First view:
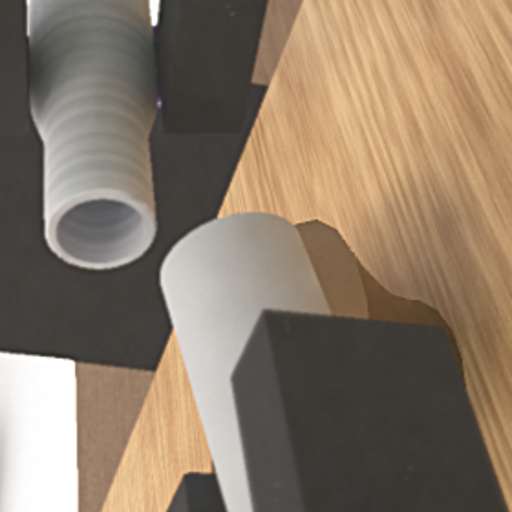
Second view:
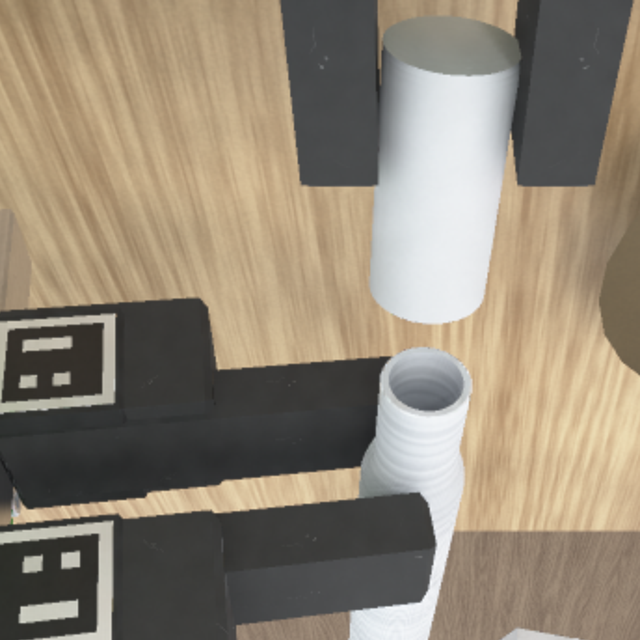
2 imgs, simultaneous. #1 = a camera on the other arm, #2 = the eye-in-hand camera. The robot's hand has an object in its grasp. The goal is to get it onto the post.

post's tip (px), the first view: (100, 232)
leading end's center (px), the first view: (229, 261)
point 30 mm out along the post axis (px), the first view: (114, 507)
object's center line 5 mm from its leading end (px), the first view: (243, 301)
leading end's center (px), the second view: (426, 289)
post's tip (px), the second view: (426, 381)
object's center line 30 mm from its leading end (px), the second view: (452, 45)
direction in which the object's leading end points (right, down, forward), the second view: [-0.08, 0.69, 0.71]
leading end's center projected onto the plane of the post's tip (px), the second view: (425, 300)
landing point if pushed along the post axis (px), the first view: (227, 247)
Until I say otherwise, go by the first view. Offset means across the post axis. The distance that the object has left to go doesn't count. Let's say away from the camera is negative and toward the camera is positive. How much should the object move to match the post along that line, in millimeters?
+4 mm
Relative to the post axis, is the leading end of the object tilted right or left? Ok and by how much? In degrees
left, 9 degrees
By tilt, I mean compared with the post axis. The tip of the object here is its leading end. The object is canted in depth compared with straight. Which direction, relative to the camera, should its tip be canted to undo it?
Away from the camera
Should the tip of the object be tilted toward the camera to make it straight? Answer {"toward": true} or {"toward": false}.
{"toward": false}
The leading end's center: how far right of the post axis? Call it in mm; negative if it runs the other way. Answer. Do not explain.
12
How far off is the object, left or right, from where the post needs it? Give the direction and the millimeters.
12 mm right
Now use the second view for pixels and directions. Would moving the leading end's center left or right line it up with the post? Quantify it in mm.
right, 1 mm
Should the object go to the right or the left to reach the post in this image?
The right
